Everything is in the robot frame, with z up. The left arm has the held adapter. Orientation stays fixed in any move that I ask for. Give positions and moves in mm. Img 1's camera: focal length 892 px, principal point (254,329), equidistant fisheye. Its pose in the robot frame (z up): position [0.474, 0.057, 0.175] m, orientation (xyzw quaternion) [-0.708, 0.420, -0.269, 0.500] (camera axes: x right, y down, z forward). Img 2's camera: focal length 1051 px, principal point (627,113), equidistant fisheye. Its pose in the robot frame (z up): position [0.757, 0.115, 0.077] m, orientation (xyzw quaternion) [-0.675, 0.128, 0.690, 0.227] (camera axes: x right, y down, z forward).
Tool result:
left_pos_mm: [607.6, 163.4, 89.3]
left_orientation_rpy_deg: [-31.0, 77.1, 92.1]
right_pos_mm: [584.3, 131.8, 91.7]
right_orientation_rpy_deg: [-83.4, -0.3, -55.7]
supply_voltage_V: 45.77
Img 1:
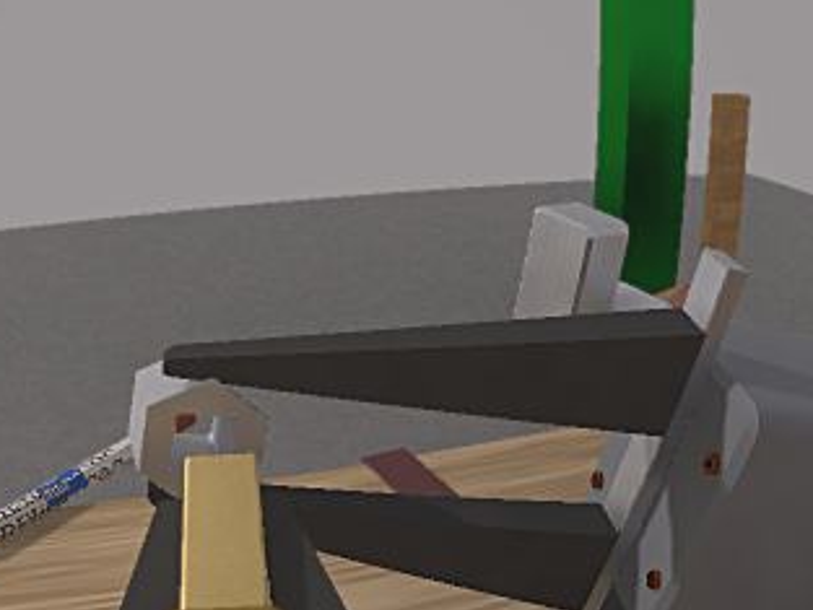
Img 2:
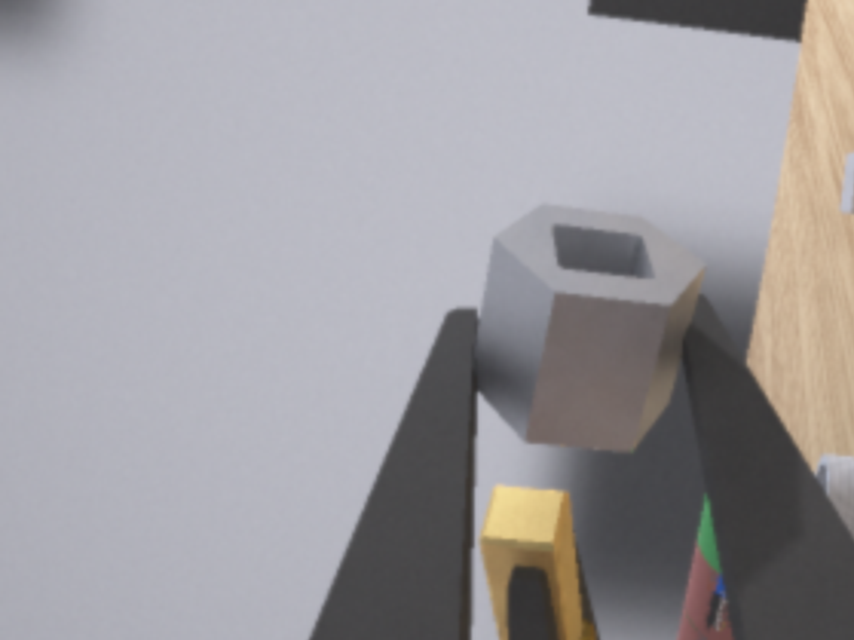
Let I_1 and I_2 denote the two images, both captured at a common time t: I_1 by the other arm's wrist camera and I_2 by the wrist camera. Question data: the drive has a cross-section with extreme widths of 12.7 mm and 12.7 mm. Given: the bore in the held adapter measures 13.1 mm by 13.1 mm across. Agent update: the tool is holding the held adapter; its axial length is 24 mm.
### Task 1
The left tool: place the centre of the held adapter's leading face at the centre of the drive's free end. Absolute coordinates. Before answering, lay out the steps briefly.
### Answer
Now at [607.6, 163.4, 89.3]
Move by [-18.0, -16.4, 5.4]
x: 607.6 - 18.0 = 589.6
y: 163.4 - 16.4 = 147.0
z: 89.3 + 5.4 = 94.7
Final answer: [589.6, 147.0, 94.7]
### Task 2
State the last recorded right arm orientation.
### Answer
[-83.4, -0.3, -55.7]
